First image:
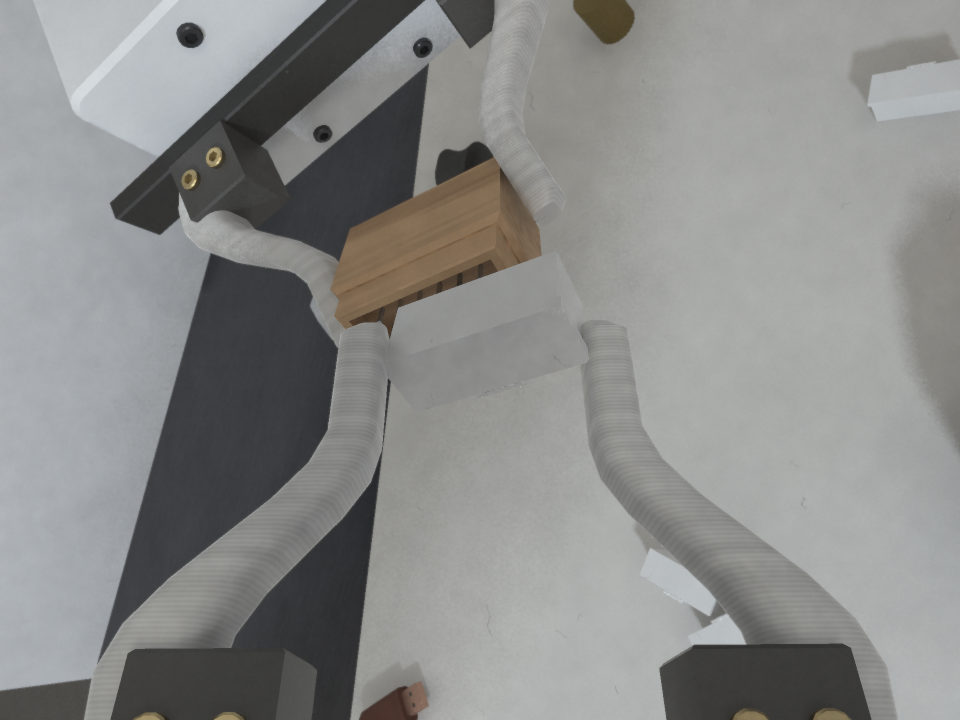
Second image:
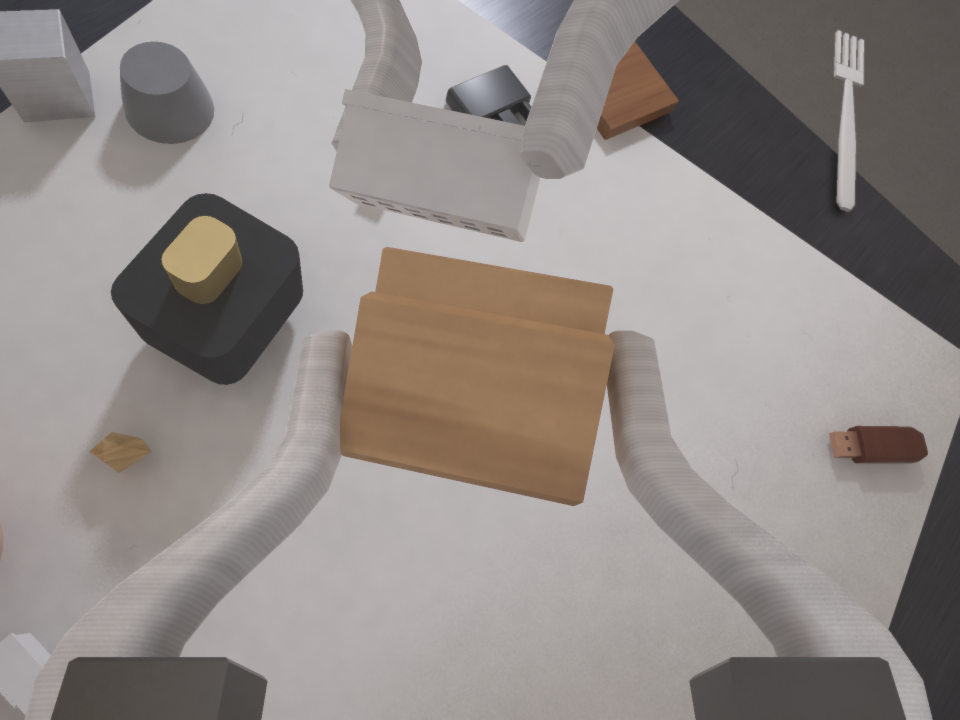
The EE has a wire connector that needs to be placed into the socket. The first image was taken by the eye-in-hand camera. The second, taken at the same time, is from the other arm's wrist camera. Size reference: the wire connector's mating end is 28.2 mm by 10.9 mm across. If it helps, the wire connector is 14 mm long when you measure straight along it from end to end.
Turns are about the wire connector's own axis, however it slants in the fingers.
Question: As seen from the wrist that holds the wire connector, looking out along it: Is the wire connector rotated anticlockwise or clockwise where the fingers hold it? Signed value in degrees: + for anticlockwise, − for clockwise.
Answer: +26.0

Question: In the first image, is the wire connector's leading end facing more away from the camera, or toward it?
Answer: away

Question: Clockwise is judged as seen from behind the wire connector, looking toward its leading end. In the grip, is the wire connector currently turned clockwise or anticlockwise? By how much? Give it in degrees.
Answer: 26.0° anticlockwise
